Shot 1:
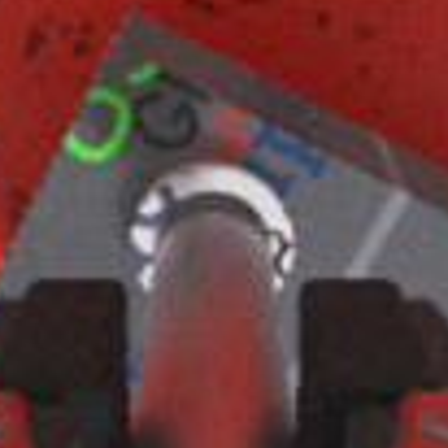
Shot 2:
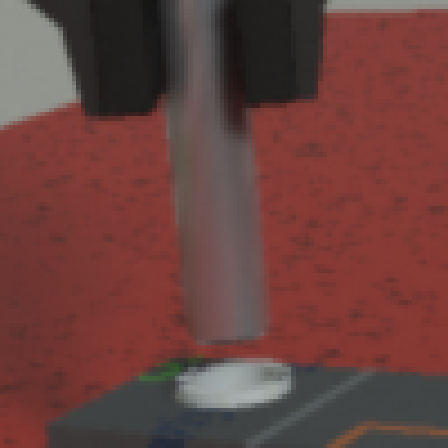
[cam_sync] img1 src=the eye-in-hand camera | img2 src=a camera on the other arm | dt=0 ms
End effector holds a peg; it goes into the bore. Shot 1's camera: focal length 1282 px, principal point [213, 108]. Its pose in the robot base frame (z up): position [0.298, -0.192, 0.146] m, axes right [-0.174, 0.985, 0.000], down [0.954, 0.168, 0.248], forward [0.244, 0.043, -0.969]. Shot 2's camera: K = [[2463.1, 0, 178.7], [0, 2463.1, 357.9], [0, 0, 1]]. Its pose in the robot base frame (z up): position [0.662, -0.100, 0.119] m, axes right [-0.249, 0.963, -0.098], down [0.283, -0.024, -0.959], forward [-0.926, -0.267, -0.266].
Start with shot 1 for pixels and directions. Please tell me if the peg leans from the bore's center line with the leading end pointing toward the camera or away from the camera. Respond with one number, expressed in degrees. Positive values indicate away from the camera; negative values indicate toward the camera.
0
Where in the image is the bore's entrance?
[212, 246]
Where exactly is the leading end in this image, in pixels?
[213, 268]
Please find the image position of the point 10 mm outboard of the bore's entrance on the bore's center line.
[212, 283]
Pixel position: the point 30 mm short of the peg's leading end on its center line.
[213, 417]
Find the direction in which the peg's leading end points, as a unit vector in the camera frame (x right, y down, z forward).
[0.00, -0.25, 0.97]
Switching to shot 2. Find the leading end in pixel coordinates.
[229, 334]
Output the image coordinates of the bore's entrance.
[232, 376]
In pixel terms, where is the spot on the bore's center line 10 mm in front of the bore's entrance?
[225, 307]
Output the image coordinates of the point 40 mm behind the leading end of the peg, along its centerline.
[201, 48]
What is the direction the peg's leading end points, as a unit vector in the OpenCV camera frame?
[0.10, 0.96, 0.27]
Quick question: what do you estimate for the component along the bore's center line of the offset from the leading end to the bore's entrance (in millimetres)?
6.1 mm
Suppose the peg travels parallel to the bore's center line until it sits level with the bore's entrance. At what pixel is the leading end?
[233, 376]
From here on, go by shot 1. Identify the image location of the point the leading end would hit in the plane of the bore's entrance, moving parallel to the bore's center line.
[213, 246]
